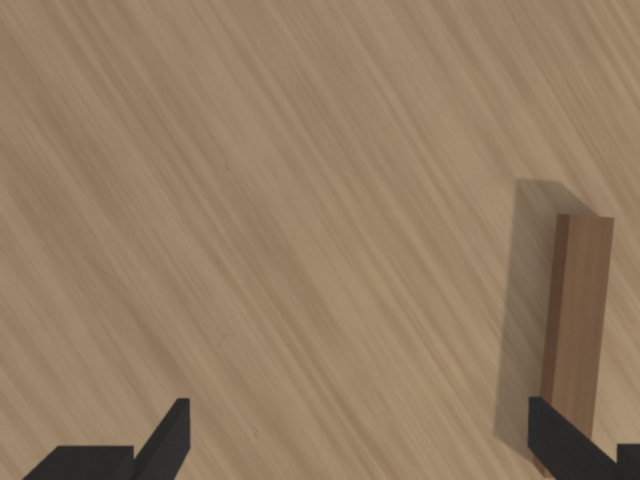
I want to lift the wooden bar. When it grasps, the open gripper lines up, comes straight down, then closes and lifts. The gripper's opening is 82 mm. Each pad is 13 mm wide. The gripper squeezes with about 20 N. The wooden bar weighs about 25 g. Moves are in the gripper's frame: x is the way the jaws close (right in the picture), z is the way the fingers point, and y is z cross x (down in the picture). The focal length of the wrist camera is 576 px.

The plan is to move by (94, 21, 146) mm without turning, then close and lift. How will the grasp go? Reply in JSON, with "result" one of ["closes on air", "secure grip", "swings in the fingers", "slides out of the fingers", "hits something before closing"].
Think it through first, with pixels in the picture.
Open fingertips: (443, 351) and (607, 351)
Their height above the table: 6 mm
Way in: clear.
The fingers overlap it by 9 mm from their tips.
Width at the pads: 21 mm
Once gripped, the pads press on it head-on.
Weight: about 25 g
Center of mass: (572, 345), 3 mm horizontally from the middle of where it's gripped
The pads can hold that.
Answer: {"result": "secure grip"}
